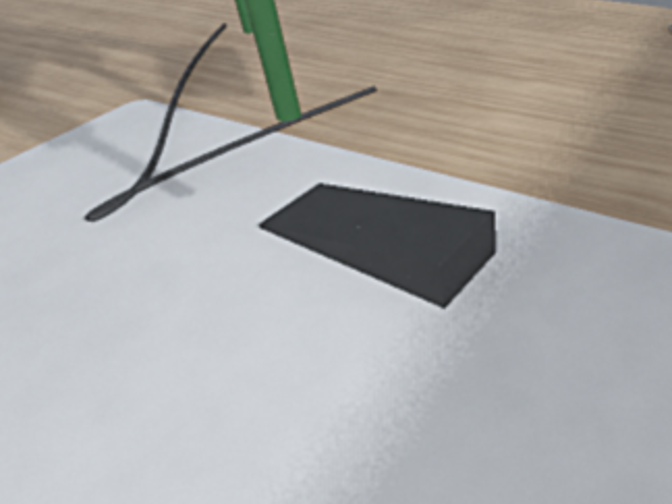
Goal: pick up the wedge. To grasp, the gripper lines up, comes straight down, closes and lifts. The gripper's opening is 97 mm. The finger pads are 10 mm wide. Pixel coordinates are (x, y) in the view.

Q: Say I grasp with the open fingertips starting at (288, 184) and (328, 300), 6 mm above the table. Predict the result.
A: It slips out of the fingers as they lift.
